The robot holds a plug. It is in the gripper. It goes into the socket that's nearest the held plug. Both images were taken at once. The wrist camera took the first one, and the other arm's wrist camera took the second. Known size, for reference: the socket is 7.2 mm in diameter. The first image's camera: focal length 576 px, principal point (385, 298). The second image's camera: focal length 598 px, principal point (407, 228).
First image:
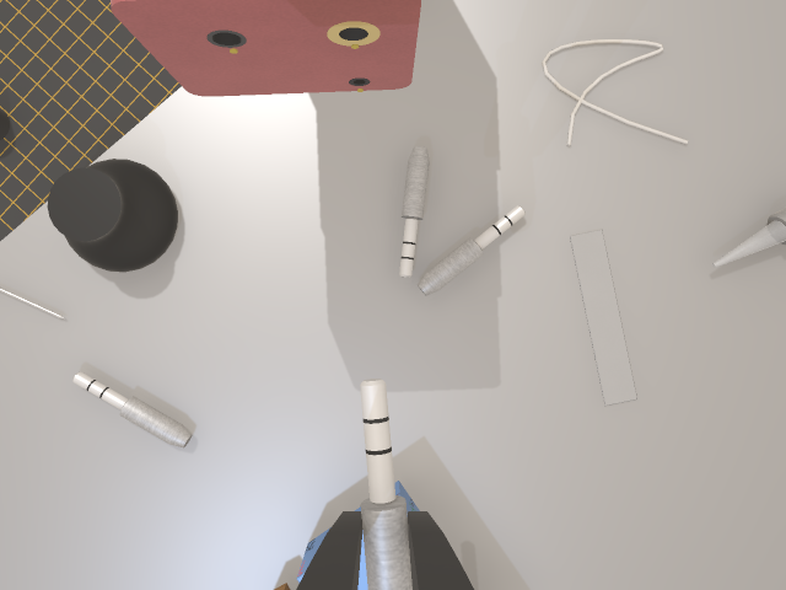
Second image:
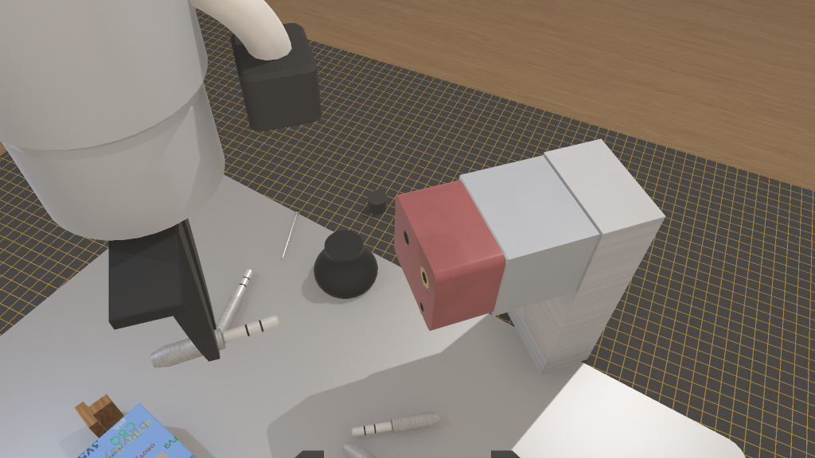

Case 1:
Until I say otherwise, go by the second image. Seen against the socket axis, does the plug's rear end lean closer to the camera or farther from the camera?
closer

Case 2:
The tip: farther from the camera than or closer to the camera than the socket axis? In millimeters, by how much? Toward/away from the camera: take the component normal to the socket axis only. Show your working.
The second image: tip at (278, 320), socket at (424, 277)
The first image: tip at (372, 379), socket at (353, 34)
Let g be the gap along the axis, d the offset away from the second image's camera, and s the offset downward in the second image
s ≈ 1.1 mm
In the second image it looks 81.7 mm out along the axis: 0.97 g + 0.24 d = 81.7
In the first image it looks 1.3 mm across the axis (right is positive): -0.51 d + 0.86 s = 1.3
Solving: g = 84.4 mm, d = -0.7 mm
Answer: 0.7 mm closer

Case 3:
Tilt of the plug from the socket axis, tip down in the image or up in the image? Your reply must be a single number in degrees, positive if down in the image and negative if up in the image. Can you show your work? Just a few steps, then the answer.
Tip at (278, 320)
50 mm back along its center line: (183, 350)
If it were straight, that would be at (182, 346)
The difference has a component of 3.9 px down in the image
At about 1.94 px/mm, that's 3.9 / 1.94 = 2.0 mm
Its rear end leans asin(2.0 / 50) = 2° that way, so its tip points up in the image
Answer: -2
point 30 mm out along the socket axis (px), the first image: (358, 156)
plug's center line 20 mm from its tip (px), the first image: (379, 461)
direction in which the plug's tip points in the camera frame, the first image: [-0.09, -1.00, 0.00]
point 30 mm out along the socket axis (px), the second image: (374, 291)
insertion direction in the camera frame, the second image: [0.94, -0.24, 0.24]
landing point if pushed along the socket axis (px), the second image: (425, 279)
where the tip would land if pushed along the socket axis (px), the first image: (359, 33)

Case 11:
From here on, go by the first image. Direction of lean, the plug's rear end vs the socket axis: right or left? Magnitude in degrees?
3° right
